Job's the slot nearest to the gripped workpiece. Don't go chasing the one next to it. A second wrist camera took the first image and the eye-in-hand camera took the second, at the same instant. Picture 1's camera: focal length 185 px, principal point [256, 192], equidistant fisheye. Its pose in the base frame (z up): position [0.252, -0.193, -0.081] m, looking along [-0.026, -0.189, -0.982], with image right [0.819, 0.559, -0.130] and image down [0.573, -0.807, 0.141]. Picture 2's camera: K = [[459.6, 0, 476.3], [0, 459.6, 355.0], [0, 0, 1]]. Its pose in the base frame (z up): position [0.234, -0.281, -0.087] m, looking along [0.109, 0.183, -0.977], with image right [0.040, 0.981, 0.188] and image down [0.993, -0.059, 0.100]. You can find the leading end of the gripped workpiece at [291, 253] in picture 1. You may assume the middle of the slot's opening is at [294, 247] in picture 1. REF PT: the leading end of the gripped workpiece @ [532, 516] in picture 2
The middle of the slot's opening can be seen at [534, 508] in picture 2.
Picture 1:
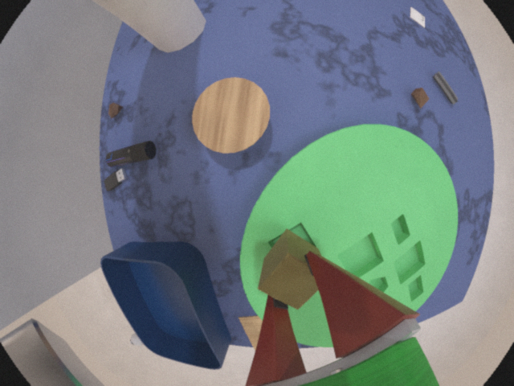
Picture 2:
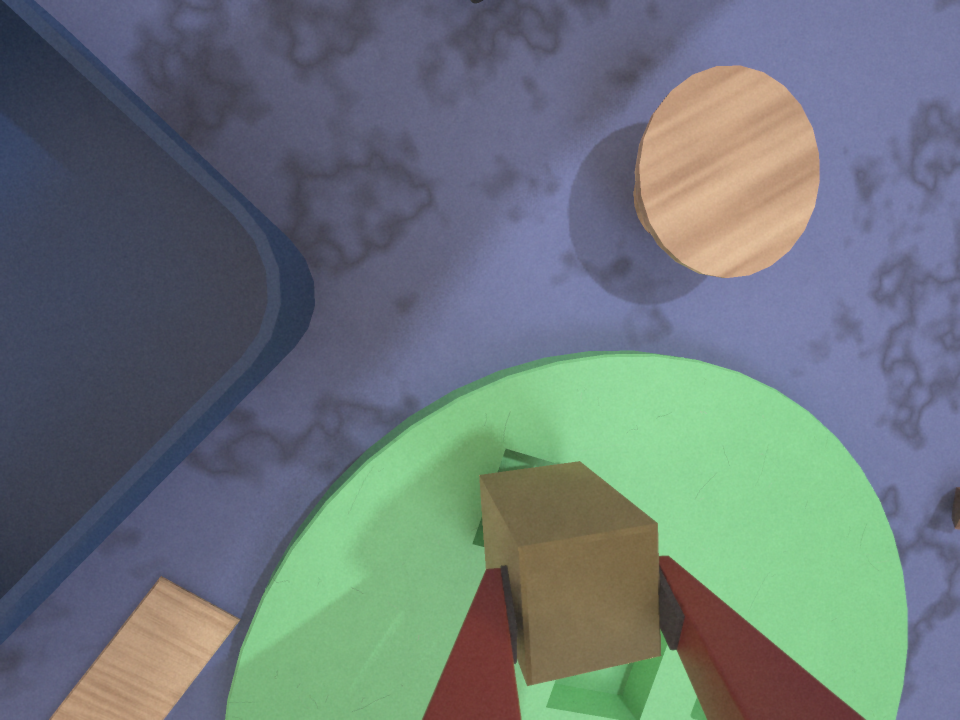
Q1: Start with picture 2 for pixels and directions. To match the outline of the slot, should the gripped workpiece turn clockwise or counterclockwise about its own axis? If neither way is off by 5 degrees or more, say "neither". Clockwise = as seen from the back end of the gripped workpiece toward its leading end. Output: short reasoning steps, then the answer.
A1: Across its leading end, its midline runs from [485, 523] to [577, 509]
Matched to the slot, that would run from [487, 504] to [575, 527]
So it's rolled about 23° counterclockwise
Final answer: Clockwise
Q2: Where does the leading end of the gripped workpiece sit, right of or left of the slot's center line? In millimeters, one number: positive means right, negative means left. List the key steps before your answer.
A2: Leading end at [532, 516], slot at [534, 508]
Gap along the axis ≈ 7.1 mm
Pushed straight in, it lands at [525, 506]
Its miss has a component of 9.4 px left
Scale that way ≈ 3.06 px/mm
Offset = 9.4 / 3.06 = 3.1 mm
Final answer: -3.1
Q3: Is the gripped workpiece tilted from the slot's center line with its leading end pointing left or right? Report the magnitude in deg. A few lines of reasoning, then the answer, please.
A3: Leading end at [532, 516]
30 mm back along its center line: [571, 572]
If it were straight, that would be at [571, 572]
The difference has a component of 0.0 px right
At about 4.03 px/mm, that's 0.0 / 4.03 = 0.0 mm
Its back end leans asin(0.0 / 30) = 0° that way
Final answer: 0 degrees
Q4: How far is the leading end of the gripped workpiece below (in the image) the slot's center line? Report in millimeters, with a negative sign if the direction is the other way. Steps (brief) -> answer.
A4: Leading end at [532, 516], slot at [534, 508]
Gap along the axis ≈ 7.1 mm
Pushed straight in, it lands at [525, 506]
Its miss has a component of 3.2 px up in the image
Scale that way ≈ 3.05 px/mm
Offset = 3.2 / 3.05 = 1.0 mm
Final answer: -1.0
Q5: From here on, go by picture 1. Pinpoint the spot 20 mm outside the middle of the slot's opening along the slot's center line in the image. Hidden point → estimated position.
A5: [295, 259]
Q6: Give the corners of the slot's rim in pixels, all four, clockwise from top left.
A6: [267, 242], [301, 222], [319, 252], [287, 270]
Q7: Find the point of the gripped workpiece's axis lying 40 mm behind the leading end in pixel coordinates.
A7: [293, 282]
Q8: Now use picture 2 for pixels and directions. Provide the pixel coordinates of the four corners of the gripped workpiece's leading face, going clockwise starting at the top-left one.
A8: [481, 476], [575, 463], [579, 553], [488, 570]
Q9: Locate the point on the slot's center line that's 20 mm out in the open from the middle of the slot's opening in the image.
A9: [557, 540]
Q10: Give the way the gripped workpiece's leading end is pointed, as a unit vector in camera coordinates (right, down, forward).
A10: [-0.19, -0.10, 0.98]
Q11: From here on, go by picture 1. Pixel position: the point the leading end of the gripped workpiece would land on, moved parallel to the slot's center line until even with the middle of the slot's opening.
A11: [290, 249]
